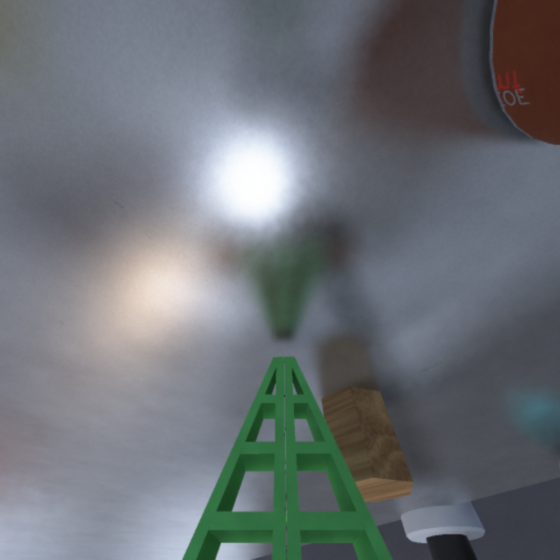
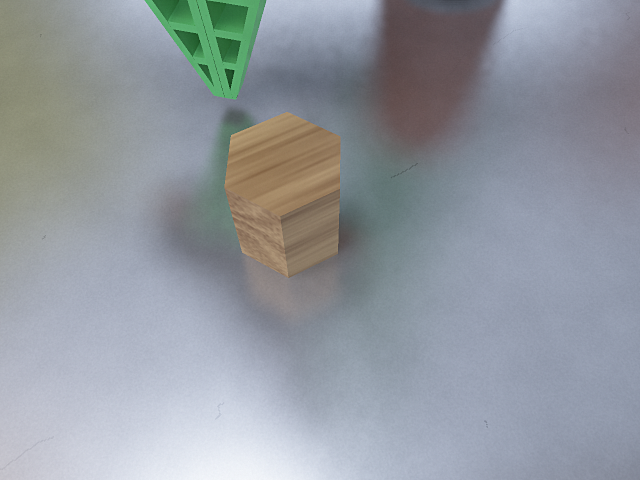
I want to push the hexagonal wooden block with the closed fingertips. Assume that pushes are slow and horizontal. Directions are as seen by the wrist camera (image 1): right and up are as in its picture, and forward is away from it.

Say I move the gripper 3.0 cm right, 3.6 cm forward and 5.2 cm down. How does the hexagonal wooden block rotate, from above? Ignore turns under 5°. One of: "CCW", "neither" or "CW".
CCW
